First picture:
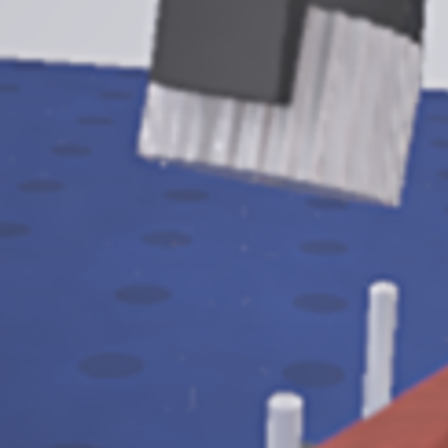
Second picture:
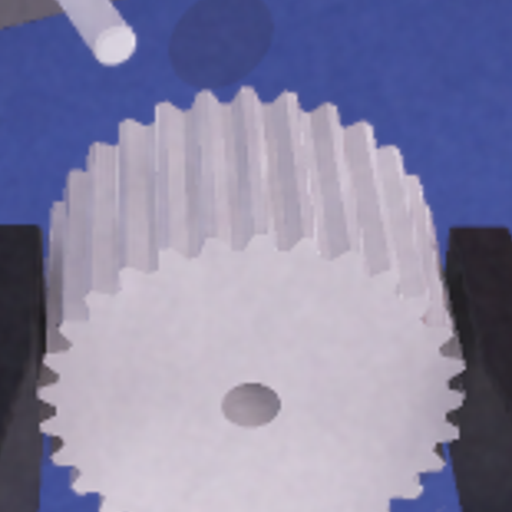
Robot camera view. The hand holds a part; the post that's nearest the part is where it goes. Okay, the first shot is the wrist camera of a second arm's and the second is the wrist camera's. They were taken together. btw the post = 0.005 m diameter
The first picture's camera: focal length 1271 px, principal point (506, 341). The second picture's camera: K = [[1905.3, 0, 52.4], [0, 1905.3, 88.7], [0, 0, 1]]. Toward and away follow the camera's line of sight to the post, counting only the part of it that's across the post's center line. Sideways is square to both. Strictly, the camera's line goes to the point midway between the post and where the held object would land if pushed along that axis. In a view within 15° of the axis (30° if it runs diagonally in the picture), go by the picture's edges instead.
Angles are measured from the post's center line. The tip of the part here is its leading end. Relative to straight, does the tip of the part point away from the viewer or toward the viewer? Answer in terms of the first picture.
toward
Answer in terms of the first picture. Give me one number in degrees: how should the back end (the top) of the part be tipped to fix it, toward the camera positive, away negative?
+18.9°
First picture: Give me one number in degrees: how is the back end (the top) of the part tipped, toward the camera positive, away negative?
-18.9°
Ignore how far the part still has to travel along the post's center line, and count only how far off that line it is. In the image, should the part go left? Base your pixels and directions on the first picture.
No
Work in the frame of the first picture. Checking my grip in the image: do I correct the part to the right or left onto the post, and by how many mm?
Right, 3.2 mm
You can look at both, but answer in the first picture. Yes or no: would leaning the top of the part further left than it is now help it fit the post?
yes
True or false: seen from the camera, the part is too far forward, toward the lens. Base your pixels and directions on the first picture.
False
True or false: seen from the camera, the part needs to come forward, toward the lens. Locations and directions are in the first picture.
True
